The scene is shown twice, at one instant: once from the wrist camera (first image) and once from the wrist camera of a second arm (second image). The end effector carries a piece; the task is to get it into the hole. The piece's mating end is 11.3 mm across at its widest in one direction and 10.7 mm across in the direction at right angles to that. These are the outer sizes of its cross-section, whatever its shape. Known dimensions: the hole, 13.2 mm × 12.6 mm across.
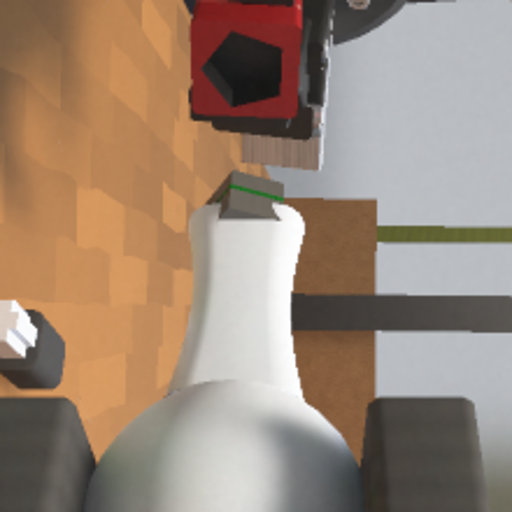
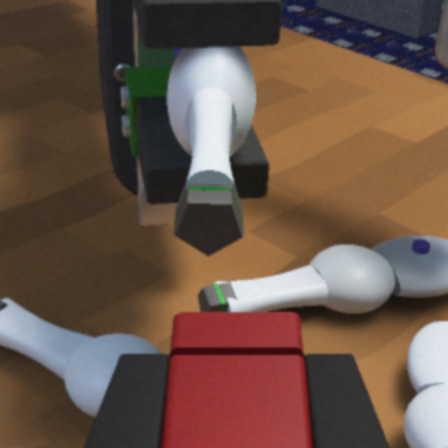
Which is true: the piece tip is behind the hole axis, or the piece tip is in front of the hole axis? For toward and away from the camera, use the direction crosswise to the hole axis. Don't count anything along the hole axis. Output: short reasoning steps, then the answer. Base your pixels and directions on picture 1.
Picture 1: tip at (248, 203), hole at (245, 71)
Picture 2: tip at (209, 228), hole at (236, 361)
Let g be the gap along the axis, d the offset away from picture 1's camera, and s the offset to the right in picture 1
s ≈ 2.2 mm
In picture 1 it looks 17.1 mm out along the axis: 0.46 g + 0.89 d - 0.01 s = 17.1
In picture 2 it looks 21.0 mm out along the axis: 0.68 g - 0.05 d + 0.73 s = 21.0
Solving: g = 28.8 mm, d = 4.3 mm
=> behind
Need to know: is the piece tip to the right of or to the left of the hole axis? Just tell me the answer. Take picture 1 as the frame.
right
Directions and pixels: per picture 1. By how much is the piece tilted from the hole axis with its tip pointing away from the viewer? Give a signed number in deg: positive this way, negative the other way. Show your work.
Tip at (248, 203)
30 mm back along its center line: (236, 368)
If it were straight, that would be at (234, 365)
The difference has a component of 3.1 px away from the viewer
At about 6.5 px/mm, that's 3.1 / 6.5 = 0.5 mm
Its tail end leans asin(0.5 / 30) = 1° that way, so its tip points toward the viewer
=> -1
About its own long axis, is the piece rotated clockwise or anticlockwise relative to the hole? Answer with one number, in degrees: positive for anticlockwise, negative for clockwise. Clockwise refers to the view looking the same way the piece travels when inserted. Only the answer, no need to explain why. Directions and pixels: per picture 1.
3
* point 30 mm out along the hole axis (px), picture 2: (236, 234)
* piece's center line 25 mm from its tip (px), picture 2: (210, 151)
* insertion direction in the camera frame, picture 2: [0.00, 0.58, -0.81]
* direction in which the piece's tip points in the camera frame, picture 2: [0.02, 0.59, -0.81]
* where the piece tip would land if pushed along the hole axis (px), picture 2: (203, 351)
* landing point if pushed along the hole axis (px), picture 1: (256, 96)
